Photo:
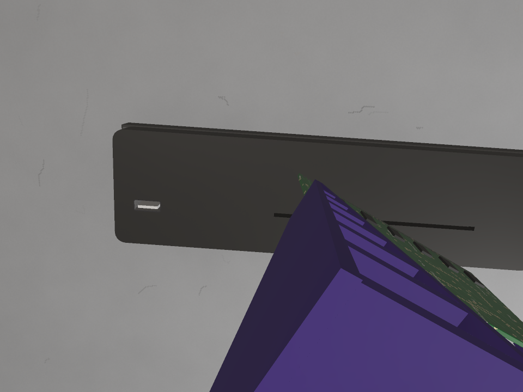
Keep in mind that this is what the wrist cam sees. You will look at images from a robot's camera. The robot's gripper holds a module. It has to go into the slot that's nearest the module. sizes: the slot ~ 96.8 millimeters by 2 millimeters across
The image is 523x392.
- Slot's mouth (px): (374, 221)
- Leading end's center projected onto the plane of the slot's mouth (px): (382, 219)
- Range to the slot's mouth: 21.1 cm
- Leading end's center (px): (387, 225)
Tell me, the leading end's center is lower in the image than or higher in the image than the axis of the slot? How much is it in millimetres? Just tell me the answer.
Higher, 1 mm
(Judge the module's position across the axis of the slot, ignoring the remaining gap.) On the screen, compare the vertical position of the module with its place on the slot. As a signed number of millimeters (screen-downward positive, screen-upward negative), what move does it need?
+1 mm
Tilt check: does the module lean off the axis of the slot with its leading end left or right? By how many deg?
Left, 1°
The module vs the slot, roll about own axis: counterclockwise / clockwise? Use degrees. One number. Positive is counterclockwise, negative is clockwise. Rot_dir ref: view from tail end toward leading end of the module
-27
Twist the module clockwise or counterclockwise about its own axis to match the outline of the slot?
Counterclockwise
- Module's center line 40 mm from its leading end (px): (418, 263)
